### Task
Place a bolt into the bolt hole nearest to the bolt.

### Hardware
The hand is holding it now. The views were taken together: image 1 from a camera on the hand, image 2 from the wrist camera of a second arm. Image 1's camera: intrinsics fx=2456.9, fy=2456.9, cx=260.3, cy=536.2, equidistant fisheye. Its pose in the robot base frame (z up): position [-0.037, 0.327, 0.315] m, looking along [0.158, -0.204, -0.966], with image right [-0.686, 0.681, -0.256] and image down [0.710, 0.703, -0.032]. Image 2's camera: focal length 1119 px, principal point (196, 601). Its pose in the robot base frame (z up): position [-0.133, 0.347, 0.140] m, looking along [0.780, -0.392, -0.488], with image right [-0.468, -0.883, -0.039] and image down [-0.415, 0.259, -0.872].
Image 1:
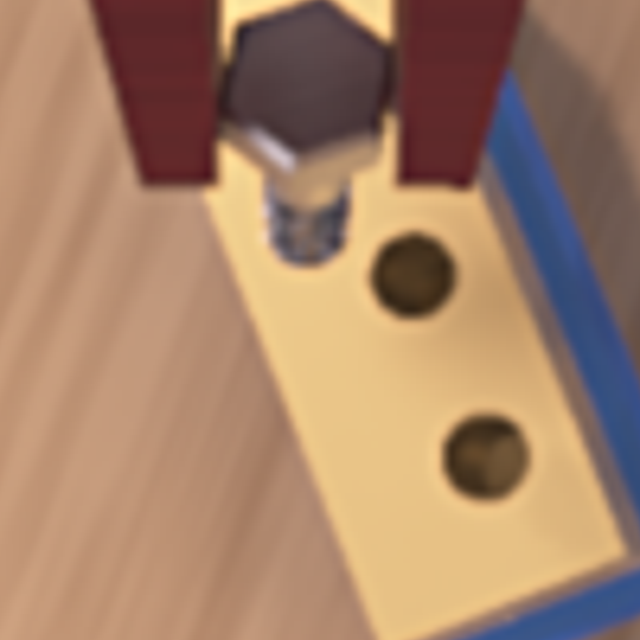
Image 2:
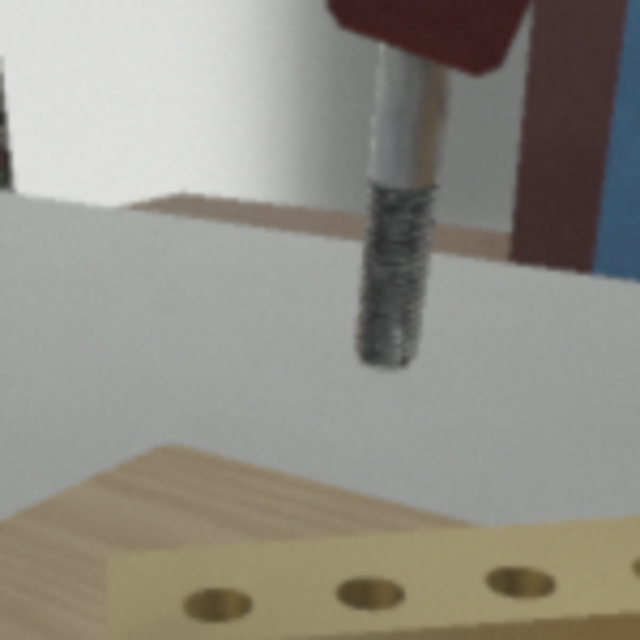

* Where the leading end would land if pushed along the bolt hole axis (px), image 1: (378, 275)
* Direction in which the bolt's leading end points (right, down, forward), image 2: [0.02, 0.72, 0.69]
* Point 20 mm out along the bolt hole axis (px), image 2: (376, 452)
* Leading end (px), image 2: (385, 355)
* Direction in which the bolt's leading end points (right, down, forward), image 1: [0.02, 0.12, 0.99]
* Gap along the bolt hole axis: 31.1 mm
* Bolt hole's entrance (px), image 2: (370, 593)
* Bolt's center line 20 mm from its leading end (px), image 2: (402, 196)
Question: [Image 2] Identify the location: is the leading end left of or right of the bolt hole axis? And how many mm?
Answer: Right, 0.6 mm
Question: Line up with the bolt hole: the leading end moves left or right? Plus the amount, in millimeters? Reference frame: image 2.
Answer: Left, 0.6 mm
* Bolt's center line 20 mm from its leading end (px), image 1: (307, 171)
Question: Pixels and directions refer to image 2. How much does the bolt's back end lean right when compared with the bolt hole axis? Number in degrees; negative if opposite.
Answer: 3
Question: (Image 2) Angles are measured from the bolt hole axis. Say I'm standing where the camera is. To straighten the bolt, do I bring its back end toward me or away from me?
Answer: Away
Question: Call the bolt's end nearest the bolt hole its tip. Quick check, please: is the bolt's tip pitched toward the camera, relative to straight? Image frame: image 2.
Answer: No
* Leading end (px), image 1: (307, 229)
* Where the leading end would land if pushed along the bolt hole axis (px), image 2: (375, 580)
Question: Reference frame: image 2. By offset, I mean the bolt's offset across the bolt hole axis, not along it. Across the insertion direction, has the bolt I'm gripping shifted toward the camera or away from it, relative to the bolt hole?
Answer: It has shifted away from the camera.
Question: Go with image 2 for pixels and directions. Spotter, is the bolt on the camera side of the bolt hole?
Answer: No
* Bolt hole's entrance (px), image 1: (413, 275)
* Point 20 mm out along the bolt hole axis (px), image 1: (372, 247)
